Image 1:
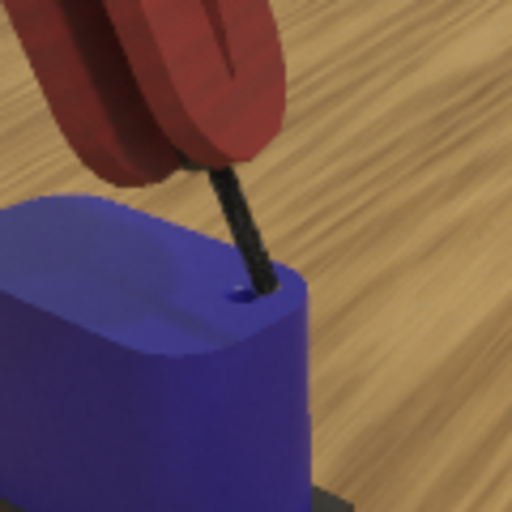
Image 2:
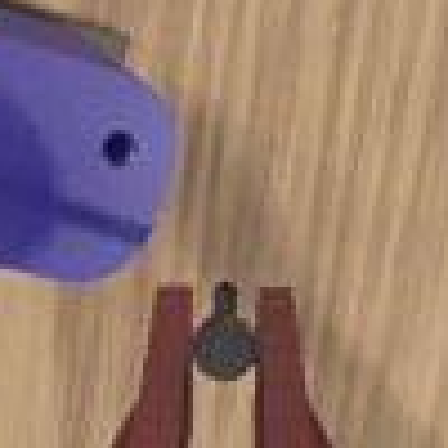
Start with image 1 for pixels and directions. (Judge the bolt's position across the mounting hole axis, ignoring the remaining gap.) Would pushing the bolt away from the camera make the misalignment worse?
No
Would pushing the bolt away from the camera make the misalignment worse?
No
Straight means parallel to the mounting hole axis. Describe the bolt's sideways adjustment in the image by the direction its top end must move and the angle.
Right, 19°
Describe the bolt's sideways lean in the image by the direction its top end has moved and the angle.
Left, 19°
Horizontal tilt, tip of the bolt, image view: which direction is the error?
Right
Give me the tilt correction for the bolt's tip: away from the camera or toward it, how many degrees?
Away from the camera, 8°
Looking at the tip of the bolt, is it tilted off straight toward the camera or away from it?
Toward
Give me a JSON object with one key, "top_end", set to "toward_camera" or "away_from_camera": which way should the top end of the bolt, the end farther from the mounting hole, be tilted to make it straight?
{"top_end": "toward_camera"}
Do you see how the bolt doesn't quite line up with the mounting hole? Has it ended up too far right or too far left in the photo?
It's ended up too far right.
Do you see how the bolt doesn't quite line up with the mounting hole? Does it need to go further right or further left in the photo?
It needs to go further left.
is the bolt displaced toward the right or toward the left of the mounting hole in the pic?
toward the right
